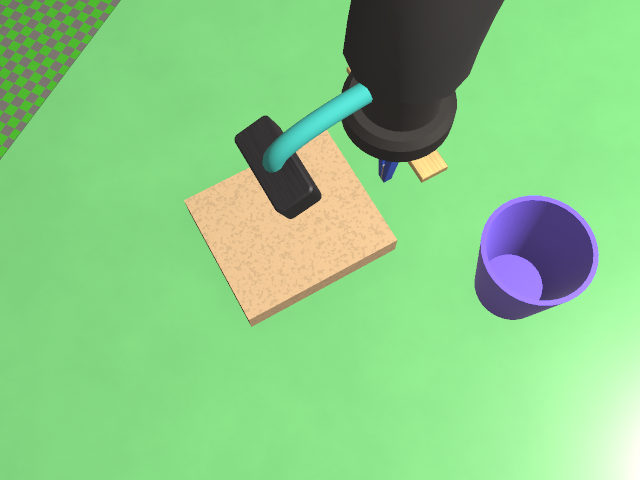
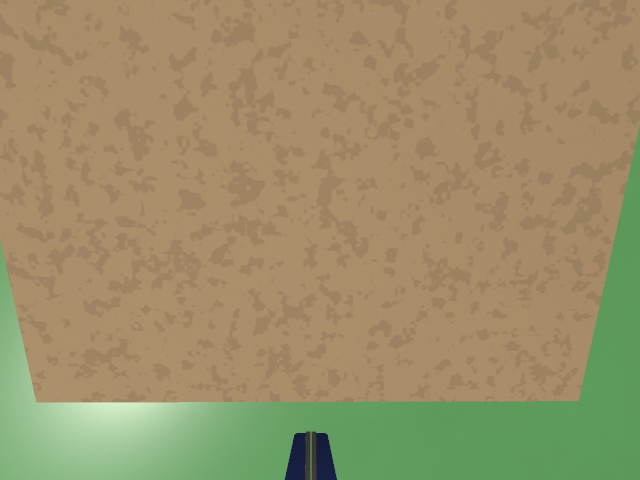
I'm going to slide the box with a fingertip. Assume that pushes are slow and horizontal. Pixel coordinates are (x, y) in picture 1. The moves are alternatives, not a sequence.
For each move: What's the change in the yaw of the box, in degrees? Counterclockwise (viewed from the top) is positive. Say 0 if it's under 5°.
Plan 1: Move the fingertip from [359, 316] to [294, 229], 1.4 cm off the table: 0
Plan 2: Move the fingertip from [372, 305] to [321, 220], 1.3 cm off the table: 16
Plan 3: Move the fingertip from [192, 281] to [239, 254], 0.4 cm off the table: 0
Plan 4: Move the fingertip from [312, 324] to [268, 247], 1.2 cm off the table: -17
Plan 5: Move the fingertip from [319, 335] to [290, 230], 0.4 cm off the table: 0
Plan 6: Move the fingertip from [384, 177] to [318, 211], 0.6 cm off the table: 0
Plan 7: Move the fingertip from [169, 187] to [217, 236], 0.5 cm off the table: 18
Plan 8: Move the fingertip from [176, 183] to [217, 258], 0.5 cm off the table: 26
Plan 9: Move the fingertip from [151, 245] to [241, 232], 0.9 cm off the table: 0
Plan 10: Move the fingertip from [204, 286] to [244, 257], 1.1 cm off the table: 0
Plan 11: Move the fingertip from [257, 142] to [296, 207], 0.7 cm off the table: -8
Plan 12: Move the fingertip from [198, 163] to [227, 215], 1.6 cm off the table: 13
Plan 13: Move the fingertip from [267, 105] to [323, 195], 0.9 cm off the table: -22
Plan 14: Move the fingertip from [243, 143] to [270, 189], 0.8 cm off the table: 0
